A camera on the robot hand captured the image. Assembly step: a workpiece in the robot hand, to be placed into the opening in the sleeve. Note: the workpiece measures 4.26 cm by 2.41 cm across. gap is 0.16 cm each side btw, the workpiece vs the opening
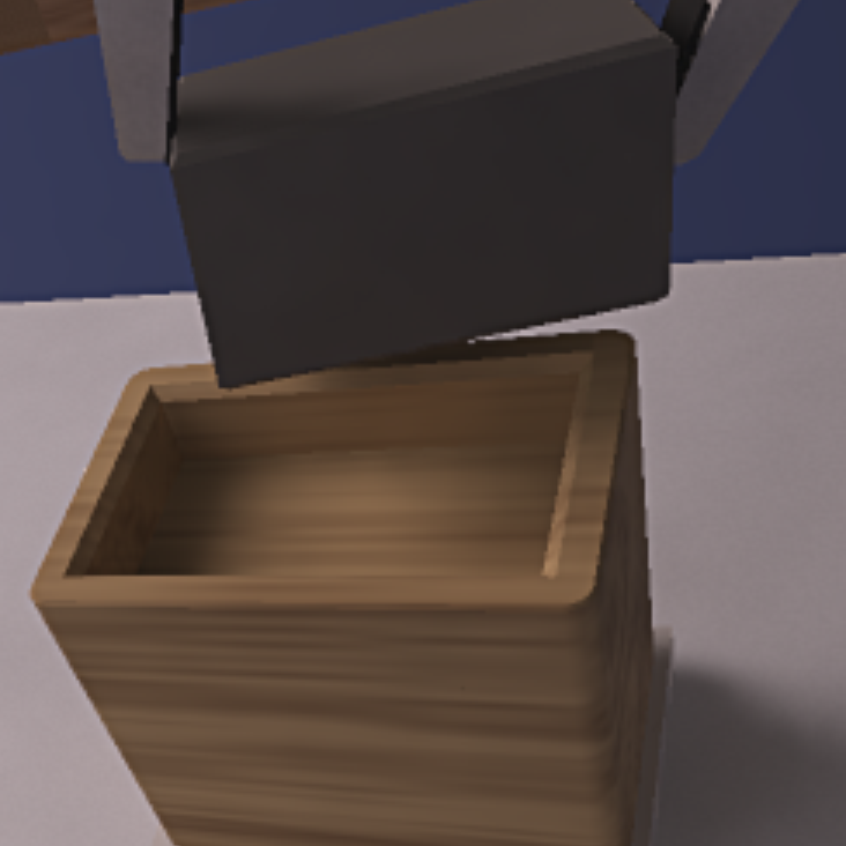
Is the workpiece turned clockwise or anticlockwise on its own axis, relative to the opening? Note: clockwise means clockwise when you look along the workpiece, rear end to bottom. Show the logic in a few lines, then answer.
Across its bottom, its midline runs from (228, 338) to (628, 253)
Matched to the opening, that would run from (236, 309) to (632, 283)
So it's rolled about 19° anticlockwise
Final answer: anticlockwise
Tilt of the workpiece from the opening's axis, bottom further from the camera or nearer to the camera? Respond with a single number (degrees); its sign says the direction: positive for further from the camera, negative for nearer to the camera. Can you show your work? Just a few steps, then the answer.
If it were straight, the workpiece would be seen about 56° from end-on
It's seen about 64° from end-on
Its rear end leans 64 - 56 = 8° further from the camera, so its bottom points nearer to the camera
Final answer: -8
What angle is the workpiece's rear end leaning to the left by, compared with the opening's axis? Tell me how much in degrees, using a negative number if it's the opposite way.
-5
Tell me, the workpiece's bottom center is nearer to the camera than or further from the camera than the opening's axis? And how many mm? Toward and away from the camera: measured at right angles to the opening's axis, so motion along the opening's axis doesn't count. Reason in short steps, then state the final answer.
Bottom at (421, 297), opening at (322, 466)
Gap along the axis ≈ 4.6 mm
Pushed straight in, it lands at (428, 333)
Its miss has a component of 98.1 px further from the camera
Scale that way ≈ 5.98 px/mm
Offset = 98.1 / 5.98 = 16.4 mm
Final answer: 16.4 mm further
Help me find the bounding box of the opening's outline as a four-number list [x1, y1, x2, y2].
[79, 361, 578, 567]
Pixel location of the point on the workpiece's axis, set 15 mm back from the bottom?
(406, 152)
